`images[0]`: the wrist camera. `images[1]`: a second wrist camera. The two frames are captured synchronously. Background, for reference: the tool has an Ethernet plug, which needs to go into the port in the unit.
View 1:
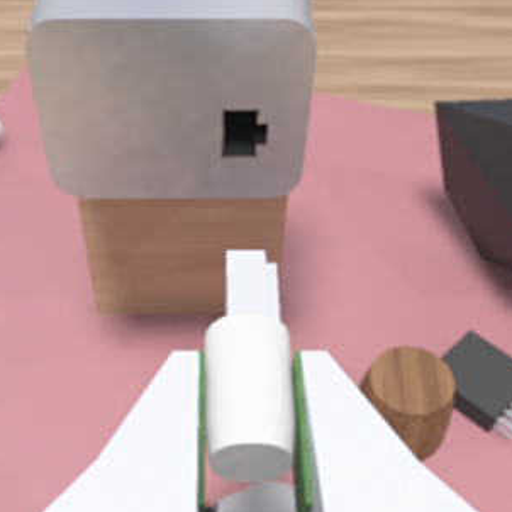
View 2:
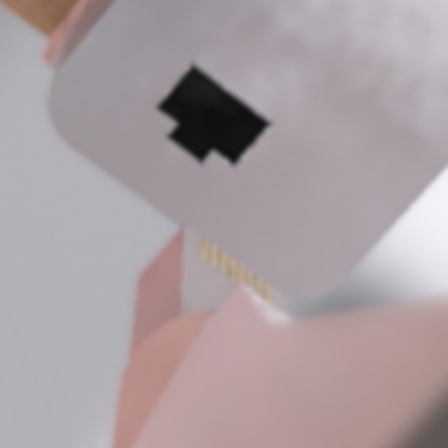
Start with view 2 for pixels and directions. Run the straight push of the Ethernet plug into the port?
Yes. It's lined up and straight, so push it straight in.
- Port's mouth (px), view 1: (239, 134)
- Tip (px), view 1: (244, 272)
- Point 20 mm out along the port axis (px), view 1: (242, 199)
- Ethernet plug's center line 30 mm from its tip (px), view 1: (249, 411)
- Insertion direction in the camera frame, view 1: [0.00, -0.79, 0.61]
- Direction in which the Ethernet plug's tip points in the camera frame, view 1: [0.00, -0.79, 0.61]
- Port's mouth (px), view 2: (213, 115)
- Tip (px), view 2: (212, 285)
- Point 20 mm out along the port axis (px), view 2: (214, 190)
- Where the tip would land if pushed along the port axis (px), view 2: (212, 114)
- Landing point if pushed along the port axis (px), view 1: (239, 134)
